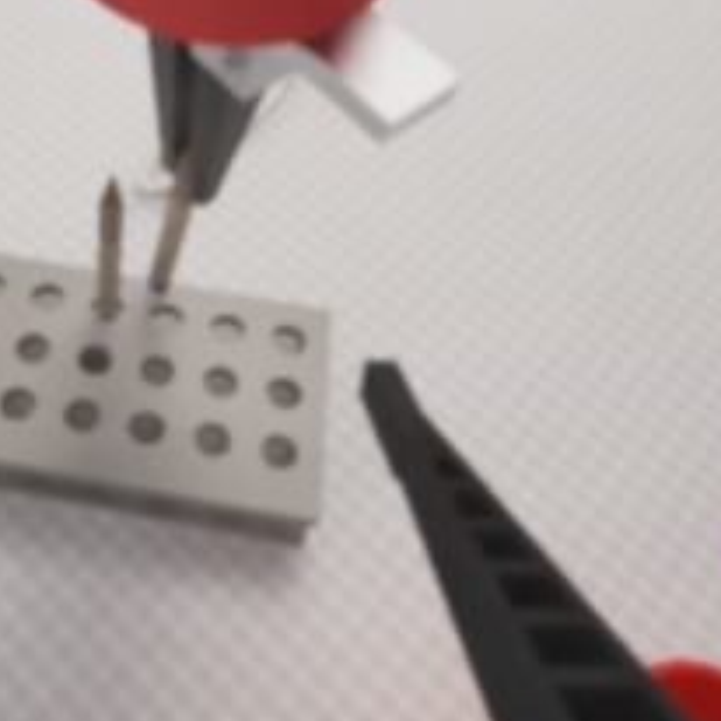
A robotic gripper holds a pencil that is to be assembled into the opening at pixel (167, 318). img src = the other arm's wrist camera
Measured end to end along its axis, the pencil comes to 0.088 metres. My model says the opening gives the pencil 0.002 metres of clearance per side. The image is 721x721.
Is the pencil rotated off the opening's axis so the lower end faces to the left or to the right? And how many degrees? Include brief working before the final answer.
Lower end at (154, 299)
50 mm back along its center line: (177, 216)
If it were straight, that would be at (166, 202)
The difference has a component of 13.0 px to the right
At about 3.44 px/mm, that's 13.0 / 3.44 = 3.8 mm
Its tail end leans asin(3.8 / 50) = 4° that way, so its lower end points to the left
=> Left, 4°
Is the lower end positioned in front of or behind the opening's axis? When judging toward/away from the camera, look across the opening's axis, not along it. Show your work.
Lower end at (154, 299), opening at (167, 318)
Gap along the axis ≈ 1.7 mm
Pushed straight in, it lands at (154, 301)
Its miss has a component of 14.5 px away from the viewer
Scale that way ≈ 2.43 px/mm
Offset = 14.5 / 2.43 = 6.0 mm
=> Behind
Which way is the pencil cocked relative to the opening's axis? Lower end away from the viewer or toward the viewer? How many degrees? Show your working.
If it were straight, the pencil would be seen about 35° from end-on
It's seen about 30° from end-on
Its tail end leans 35 - 30 = 5° toward the viewer, so its lower end points away from the viewer
=> Away, 5°
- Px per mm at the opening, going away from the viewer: 2.5
